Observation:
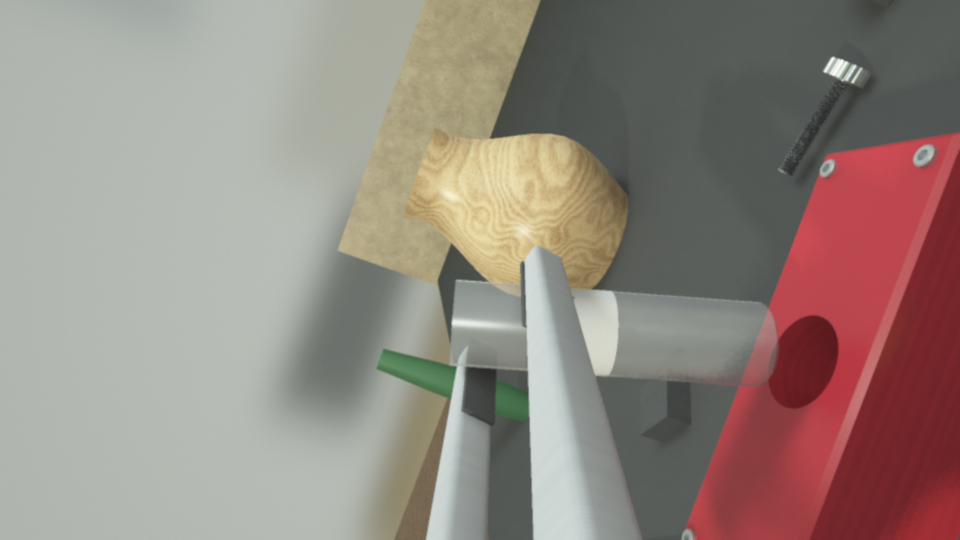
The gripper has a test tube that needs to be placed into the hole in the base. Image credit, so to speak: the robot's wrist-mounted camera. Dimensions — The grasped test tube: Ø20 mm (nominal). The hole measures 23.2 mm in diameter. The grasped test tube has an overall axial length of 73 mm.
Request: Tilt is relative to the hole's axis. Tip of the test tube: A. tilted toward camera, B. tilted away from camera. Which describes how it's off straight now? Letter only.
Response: A

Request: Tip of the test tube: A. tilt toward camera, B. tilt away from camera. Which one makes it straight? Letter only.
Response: B

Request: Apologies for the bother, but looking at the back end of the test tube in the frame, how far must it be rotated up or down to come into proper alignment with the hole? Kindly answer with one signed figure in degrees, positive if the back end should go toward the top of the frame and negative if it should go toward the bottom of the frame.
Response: +15.7°

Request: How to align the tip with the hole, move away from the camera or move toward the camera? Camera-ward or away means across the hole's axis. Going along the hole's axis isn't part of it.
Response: toward

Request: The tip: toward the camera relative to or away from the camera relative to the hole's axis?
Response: away
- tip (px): [760, 344]
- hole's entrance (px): [800, 361]
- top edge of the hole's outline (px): [818, 315]
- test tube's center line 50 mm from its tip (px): [550, 329]
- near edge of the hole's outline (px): [833, 373]
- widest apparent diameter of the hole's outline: 97 px
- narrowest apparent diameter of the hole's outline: 64 px
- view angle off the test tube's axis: 64.3°
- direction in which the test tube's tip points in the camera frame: [1.00, 0.07, 0.03]
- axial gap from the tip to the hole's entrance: 11 mm
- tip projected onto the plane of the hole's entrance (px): [798, 358]
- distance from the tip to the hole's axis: 1 mm
